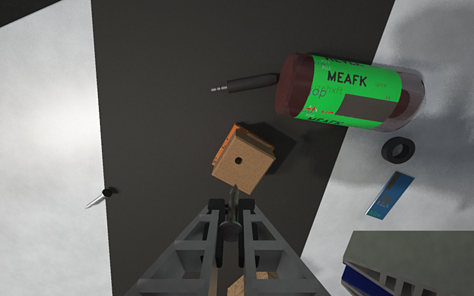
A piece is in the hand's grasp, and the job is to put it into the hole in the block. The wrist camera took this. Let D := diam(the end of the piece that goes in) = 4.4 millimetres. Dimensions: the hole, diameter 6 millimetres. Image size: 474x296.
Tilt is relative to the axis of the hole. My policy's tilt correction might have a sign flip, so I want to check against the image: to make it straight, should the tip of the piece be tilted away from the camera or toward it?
The tip should be tilted away from the camera.
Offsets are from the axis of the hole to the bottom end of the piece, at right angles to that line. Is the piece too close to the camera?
Yes.
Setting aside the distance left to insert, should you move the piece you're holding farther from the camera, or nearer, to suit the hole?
Farther
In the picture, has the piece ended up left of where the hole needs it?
Yes
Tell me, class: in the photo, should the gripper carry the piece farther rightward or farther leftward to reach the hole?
It should carry it farther rightward.
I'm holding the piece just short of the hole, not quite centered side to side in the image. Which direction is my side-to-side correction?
Rightward.
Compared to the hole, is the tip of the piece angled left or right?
Right.
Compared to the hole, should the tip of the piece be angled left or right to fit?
Left.
